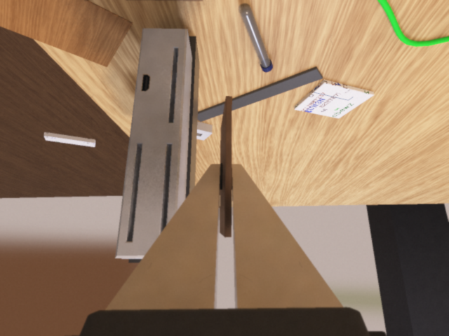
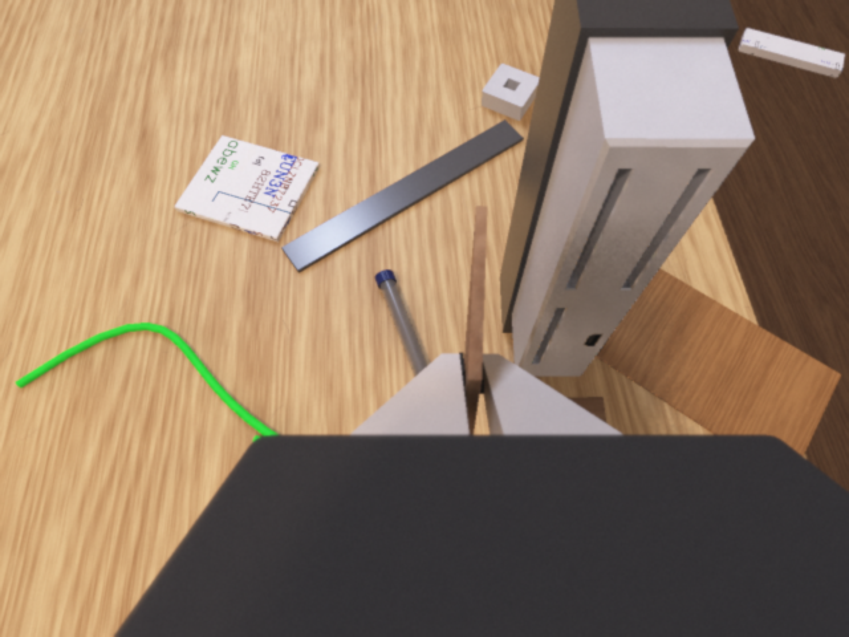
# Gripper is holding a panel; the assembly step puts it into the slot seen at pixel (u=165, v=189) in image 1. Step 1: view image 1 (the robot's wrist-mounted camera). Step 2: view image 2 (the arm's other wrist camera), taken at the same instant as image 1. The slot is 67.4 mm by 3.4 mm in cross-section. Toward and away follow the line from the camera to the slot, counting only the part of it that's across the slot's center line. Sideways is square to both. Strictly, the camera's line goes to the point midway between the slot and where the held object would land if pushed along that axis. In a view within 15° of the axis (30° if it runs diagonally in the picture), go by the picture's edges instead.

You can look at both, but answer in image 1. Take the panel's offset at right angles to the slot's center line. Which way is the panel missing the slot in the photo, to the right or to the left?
It's missing it to the right.

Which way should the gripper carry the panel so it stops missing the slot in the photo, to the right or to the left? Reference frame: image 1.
It should carry it to the left.

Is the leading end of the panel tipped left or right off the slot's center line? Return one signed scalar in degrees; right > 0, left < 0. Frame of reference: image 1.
0

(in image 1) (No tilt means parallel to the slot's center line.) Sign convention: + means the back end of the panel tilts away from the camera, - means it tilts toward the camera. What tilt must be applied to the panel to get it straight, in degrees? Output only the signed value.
+9

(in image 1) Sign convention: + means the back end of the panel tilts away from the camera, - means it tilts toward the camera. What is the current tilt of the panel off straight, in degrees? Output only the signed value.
-9

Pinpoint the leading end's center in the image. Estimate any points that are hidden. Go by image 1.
(222, 178)

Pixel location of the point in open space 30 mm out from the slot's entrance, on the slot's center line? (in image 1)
(155, 177)

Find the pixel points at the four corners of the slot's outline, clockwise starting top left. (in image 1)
(166, 143), (171, 143), (165, 241), (159, 241)

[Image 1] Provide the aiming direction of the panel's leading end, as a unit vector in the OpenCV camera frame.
[-0.10, 0.18, 0.98]

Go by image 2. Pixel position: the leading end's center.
(474, 280)

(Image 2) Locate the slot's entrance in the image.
(593, 240)

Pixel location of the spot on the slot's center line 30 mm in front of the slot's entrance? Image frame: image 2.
(605, 325)

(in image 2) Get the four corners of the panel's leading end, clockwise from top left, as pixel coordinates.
(476, 205), (487, 205), (473, 335), (465, 334)

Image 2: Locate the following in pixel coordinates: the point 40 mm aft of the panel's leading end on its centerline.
(469, 396)

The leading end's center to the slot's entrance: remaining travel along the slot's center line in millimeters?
12.7 mm

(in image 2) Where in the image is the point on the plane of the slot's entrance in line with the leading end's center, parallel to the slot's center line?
(473, 246)

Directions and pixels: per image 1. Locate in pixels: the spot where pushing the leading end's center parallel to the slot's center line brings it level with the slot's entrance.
(222, 183)
